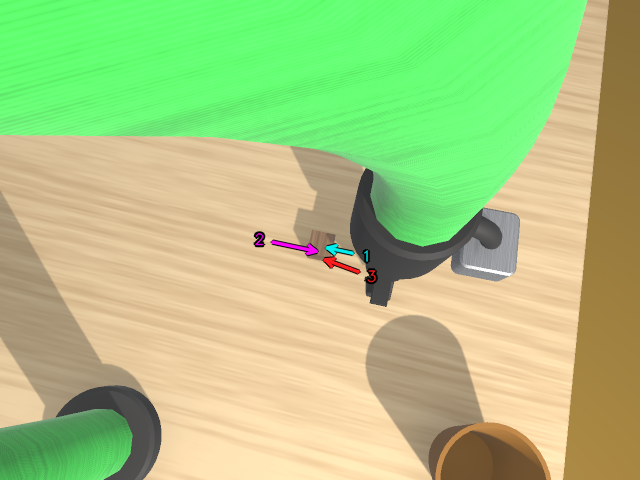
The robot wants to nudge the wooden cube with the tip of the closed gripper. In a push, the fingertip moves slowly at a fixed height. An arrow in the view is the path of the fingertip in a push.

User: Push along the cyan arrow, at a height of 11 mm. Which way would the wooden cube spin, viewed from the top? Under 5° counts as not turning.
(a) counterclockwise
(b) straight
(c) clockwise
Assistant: b
